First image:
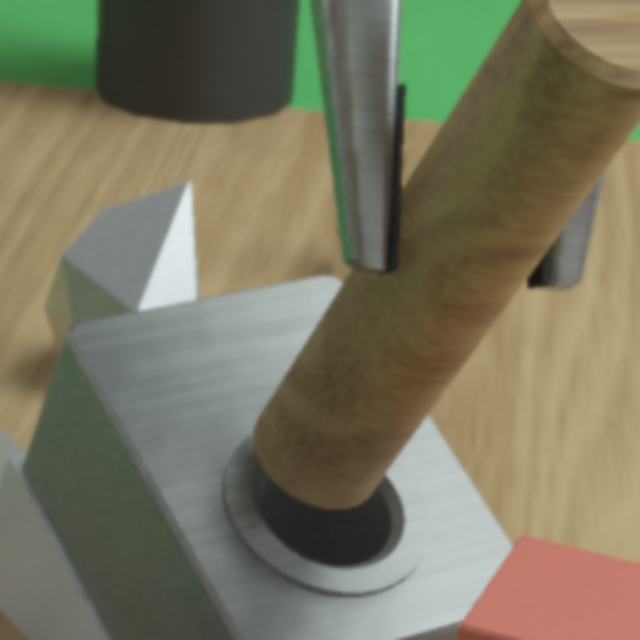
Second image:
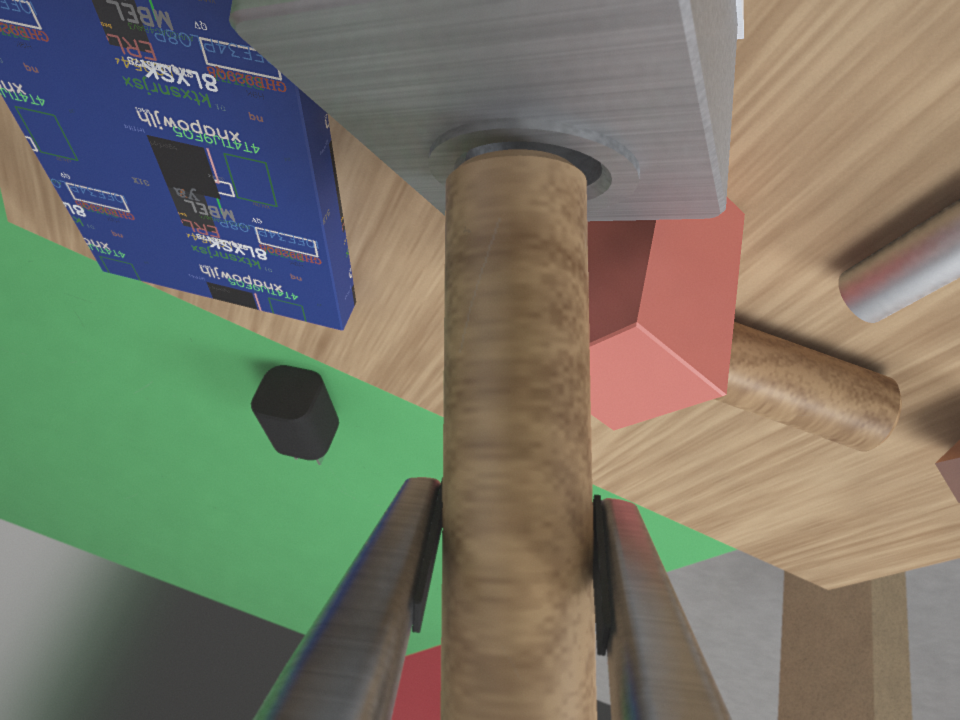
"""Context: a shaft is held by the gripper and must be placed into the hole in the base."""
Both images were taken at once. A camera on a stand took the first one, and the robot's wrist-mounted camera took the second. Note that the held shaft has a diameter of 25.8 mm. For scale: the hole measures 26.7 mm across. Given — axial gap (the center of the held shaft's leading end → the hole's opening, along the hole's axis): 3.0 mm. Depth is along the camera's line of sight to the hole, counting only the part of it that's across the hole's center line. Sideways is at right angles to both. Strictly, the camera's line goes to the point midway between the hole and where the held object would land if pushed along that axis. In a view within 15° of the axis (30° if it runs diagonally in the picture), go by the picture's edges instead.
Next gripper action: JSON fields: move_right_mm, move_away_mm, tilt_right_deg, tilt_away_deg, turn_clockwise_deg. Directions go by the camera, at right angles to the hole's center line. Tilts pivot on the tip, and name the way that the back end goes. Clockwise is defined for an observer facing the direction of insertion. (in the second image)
{"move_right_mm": 3.2, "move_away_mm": 7.6, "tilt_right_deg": -6, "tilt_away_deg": 0, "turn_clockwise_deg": 0}
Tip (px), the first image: [311, 460]
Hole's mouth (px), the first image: [328, 503]
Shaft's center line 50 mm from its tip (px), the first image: [429, 286]
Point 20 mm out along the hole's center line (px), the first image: [362, 437]
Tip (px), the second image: [515, 174]
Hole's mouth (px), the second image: [532, 176]
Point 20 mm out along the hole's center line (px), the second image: [521, 276]
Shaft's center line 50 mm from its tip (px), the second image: [516, 447]
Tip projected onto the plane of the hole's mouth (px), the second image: [517, 158]
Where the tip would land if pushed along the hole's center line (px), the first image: [306, 469]

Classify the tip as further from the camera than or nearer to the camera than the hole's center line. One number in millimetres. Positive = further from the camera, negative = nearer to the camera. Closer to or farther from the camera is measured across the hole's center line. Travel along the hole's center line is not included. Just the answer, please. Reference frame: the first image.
5.1

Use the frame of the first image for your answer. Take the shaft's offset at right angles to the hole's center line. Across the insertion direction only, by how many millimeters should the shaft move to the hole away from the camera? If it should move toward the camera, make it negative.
-5.1 mm

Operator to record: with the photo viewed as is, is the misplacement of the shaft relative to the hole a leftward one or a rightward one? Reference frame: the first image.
Leftward

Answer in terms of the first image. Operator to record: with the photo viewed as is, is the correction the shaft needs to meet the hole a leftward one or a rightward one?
Rightward
